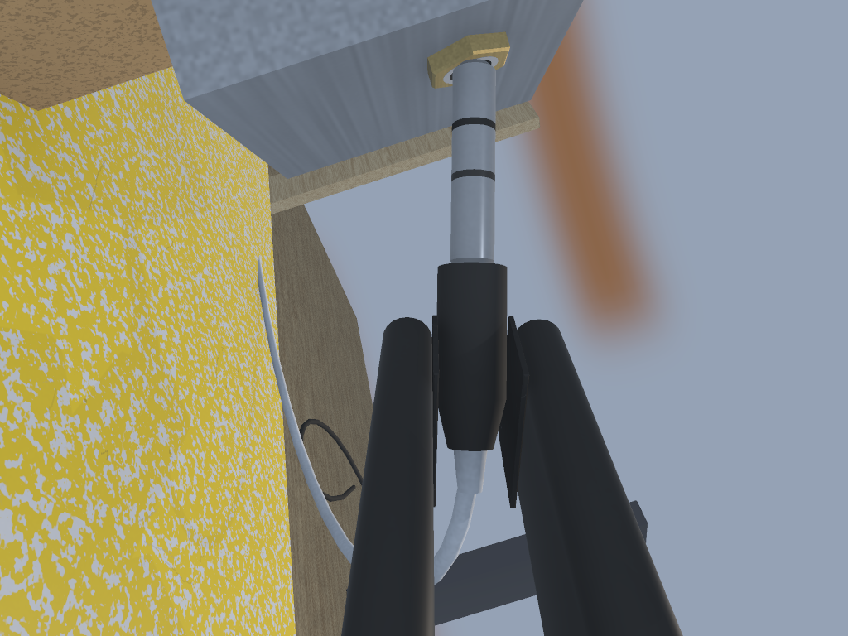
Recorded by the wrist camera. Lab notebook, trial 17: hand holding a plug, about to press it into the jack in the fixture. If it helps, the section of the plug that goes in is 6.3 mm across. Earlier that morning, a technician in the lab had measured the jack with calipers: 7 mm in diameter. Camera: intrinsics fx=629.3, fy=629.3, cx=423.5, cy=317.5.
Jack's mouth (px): (470, 70)
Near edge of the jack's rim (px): (468, 63)
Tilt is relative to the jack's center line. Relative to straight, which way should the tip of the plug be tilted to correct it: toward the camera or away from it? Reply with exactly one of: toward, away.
toward
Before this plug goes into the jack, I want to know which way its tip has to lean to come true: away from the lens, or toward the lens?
Toward the lens
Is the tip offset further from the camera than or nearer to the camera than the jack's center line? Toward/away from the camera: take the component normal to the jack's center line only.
Nearer
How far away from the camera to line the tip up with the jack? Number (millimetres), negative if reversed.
7.7
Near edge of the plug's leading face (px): (473, 59)
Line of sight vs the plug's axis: 64°
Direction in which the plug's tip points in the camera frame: [0.02, -1.00, 0.07]
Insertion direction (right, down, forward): [-0.30, -0.95, -0.04]
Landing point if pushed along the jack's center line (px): (470, 53)
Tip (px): (474, 66)
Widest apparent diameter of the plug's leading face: 30 px
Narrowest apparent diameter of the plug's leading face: 14 px
